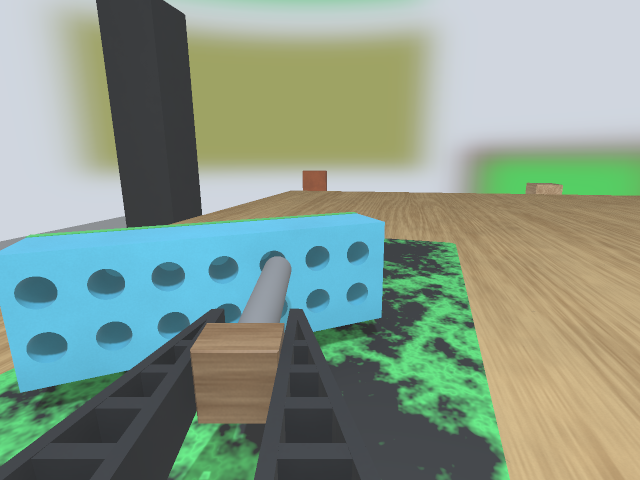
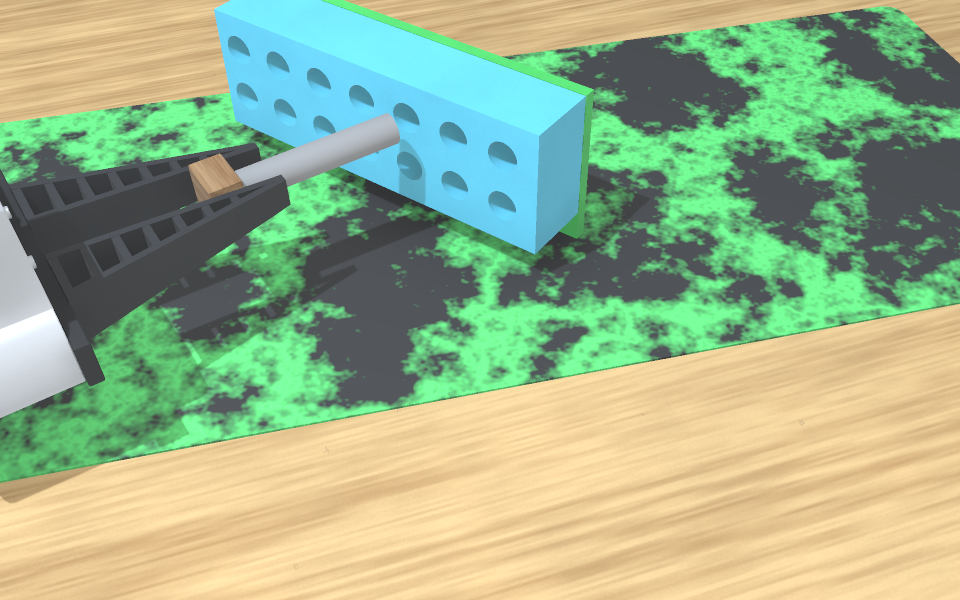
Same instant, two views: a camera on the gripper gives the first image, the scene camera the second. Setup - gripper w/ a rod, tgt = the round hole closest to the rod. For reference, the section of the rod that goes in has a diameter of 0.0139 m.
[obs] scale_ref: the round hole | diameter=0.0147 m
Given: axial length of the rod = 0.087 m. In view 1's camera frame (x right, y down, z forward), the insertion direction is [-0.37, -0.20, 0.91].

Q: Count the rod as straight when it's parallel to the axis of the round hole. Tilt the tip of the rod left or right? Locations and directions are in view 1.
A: Left
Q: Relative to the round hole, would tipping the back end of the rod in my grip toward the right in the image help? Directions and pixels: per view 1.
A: Yes
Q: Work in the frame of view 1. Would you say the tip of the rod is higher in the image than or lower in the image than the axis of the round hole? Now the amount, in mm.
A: 0.0 mm
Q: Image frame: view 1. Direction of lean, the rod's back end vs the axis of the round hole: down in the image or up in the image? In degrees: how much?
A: Down, 2 degrees
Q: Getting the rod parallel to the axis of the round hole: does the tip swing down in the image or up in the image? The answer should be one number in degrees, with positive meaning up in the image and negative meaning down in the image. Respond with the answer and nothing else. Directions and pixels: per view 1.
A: -2
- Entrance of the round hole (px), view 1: [273, 263]
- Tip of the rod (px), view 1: [277, 269]
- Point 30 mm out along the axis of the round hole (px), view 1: [289, 282]
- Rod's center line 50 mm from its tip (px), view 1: [261, 318]
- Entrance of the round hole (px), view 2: [406, 118]
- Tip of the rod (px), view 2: [392, 128]
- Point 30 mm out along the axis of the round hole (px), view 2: [361, 150]
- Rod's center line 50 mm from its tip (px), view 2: [287, 169]
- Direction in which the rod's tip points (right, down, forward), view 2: [0.84, -0.40, 0.36]
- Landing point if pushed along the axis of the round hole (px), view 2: [406, 118]
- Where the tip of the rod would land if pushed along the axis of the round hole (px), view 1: [273, 263]
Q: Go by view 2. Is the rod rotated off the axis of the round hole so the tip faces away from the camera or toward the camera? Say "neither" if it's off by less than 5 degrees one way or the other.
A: Toward
